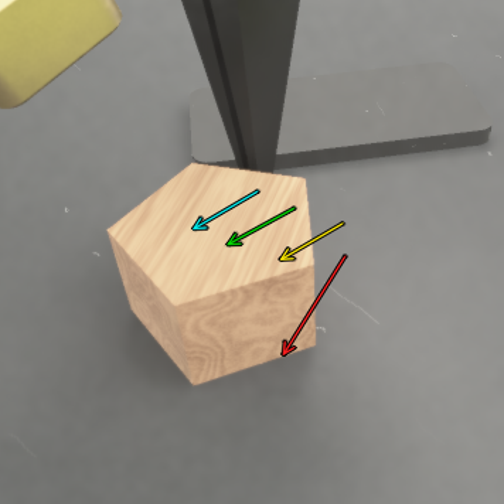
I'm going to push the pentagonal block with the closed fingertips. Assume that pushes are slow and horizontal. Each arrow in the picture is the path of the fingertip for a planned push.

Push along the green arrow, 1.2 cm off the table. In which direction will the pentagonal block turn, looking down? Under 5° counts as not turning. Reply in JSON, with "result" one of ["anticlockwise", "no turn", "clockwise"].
{"result": "anticlockwise"}
